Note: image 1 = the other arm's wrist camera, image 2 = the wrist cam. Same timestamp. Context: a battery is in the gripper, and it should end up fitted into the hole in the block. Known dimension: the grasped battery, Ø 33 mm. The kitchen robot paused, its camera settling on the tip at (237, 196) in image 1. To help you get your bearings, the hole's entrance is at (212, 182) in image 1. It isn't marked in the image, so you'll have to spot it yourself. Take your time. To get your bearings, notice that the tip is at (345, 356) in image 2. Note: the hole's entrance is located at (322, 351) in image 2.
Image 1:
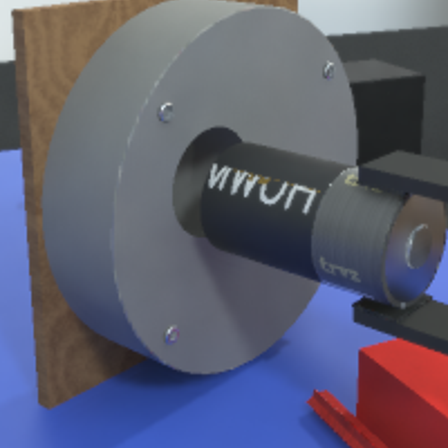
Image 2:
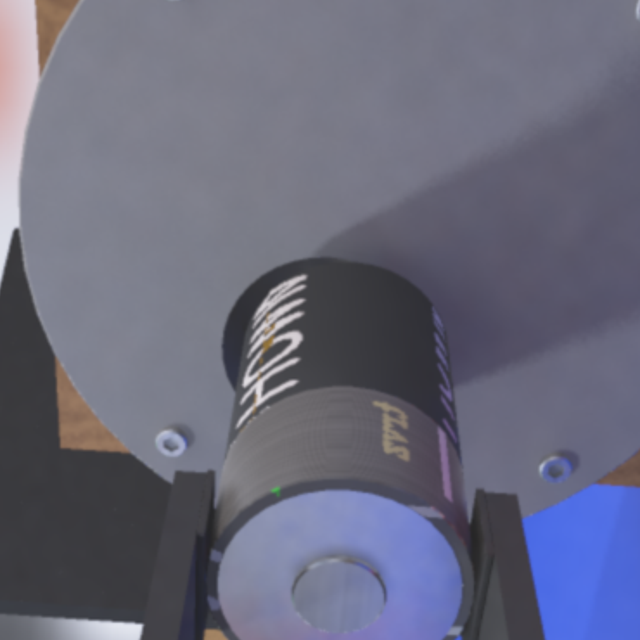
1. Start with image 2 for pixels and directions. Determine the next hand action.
Move the battery 3.8 mm left and 2.9 mm to the far side. Then guide it straight in.
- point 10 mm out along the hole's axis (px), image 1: (237, 189)
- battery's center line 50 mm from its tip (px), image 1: (380, 236)
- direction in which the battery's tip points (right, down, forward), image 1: [-0.77, -0.18, 0.61]
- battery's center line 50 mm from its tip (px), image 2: (340, 538)
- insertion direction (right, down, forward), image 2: [0.07, -0.58, 0.81]
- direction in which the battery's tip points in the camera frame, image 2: [0.08, -0.59, 0.81]
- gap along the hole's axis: 7.1 mm
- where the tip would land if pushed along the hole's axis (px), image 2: (345, 336)
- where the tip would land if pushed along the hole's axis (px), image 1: (219, 191)
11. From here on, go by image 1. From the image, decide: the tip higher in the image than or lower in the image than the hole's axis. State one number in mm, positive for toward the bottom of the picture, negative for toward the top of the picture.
2.0
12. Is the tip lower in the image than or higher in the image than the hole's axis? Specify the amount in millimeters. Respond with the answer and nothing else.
lower, 2.0 mm
